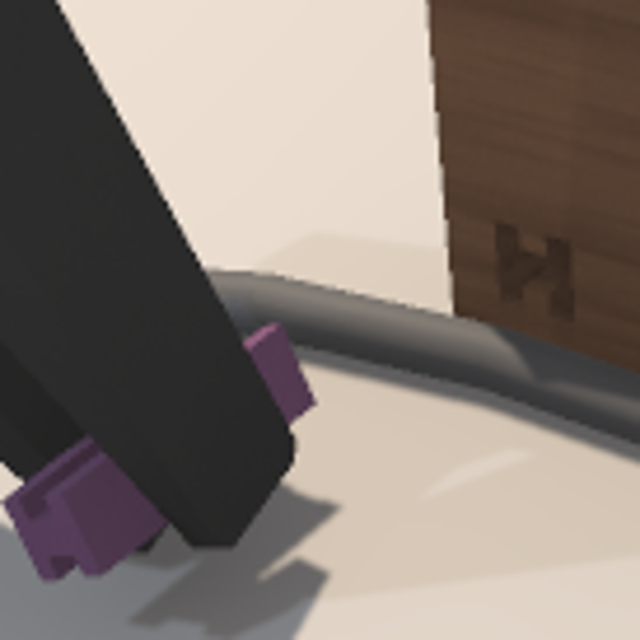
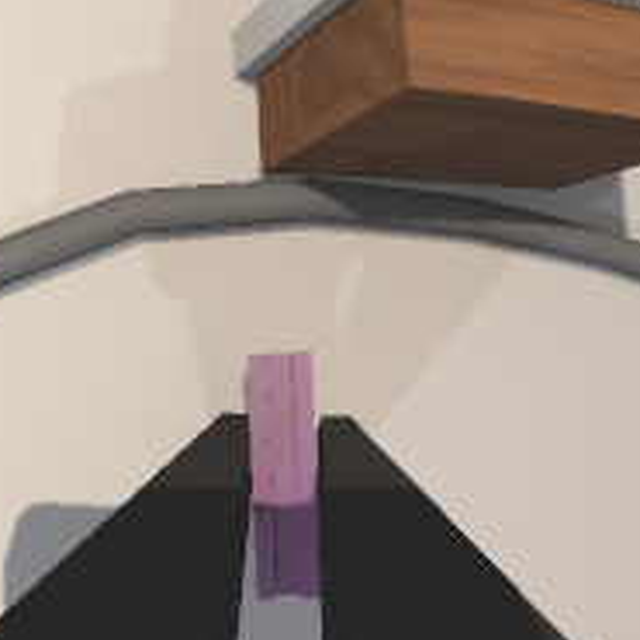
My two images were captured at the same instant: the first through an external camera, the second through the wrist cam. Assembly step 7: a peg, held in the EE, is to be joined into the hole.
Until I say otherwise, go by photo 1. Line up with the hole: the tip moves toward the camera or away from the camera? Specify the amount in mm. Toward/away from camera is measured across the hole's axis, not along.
Toward, 10 mm
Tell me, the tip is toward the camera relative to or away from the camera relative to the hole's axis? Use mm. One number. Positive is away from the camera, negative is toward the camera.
10
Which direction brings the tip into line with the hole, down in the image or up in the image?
Down
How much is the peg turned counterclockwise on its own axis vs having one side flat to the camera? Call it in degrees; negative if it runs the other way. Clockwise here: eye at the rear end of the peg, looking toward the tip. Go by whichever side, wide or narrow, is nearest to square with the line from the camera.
-20
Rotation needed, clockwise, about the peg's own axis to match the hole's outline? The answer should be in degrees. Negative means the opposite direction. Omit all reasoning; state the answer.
23
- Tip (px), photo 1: [268, 368]
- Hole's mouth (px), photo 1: [534, 271]
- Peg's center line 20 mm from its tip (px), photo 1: [145, 465]
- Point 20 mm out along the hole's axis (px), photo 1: [424, 362]
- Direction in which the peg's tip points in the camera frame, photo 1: [0.57, -0.58, 0.59]
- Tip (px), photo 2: [279, 353]
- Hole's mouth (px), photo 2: [354, 162]
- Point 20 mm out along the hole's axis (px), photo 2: [361, 294]
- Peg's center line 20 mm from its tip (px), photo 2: [285, 494]
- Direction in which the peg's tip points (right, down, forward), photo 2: [-0.04, -1.00, 0.04]
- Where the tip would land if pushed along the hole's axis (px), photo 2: [270, 157]
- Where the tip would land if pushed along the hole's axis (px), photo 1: [429, 242]
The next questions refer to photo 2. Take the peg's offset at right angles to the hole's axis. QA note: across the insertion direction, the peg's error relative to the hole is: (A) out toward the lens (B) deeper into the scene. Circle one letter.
A
